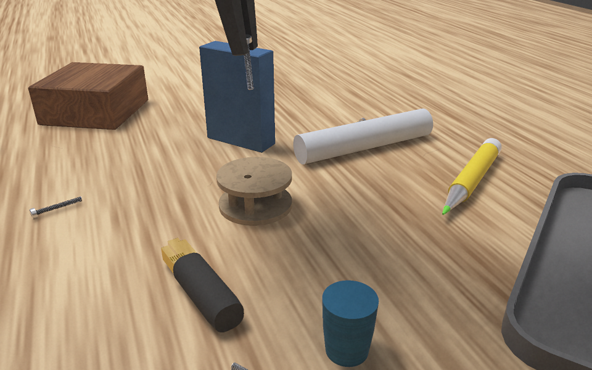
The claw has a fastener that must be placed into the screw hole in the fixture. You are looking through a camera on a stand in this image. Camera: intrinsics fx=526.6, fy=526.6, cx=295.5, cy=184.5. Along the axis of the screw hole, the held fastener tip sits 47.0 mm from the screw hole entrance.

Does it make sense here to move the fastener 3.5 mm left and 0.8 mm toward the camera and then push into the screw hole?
No. Swing the fastener's upper end 3° right and 9° away from the camera, pivoting on its bottom. Then make that move, and guide it straight in.
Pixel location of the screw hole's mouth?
(247, 176)
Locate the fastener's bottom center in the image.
(250, 88)
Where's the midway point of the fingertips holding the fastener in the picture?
(245, 52)
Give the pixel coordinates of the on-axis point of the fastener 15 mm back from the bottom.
(247, 59)
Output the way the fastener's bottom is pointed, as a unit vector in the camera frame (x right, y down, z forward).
[0.04, 0.78, 0.63]
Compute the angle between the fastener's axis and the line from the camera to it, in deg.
62°
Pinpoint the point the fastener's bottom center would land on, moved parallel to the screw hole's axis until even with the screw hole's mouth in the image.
(254, 175)
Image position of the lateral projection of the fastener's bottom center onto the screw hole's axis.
(243, 89)
